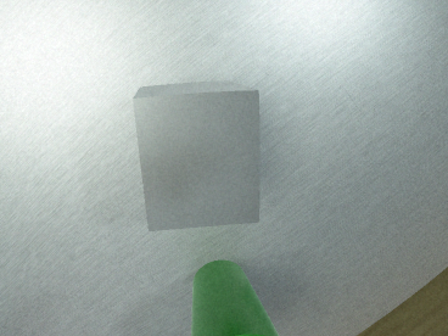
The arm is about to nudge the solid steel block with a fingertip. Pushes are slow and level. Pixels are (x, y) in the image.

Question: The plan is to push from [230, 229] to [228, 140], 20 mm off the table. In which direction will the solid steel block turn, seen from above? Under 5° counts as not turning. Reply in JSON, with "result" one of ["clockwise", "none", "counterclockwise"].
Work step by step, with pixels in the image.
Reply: In the image, it goes mostly up.
The center of mass is at [193, 145]. Projected to the push's height, it's at [190, 138].
The push's line passes right of the center of mass.
Pushing up, right of the center of mass, turns it counterclockwise.
Answer: {"result": "counterclockwise"}
